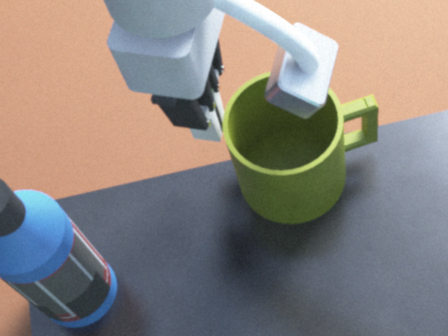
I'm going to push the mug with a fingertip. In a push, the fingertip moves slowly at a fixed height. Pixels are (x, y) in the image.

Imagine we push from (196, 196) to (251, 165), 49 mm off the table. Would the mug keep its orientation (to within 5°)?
Yes
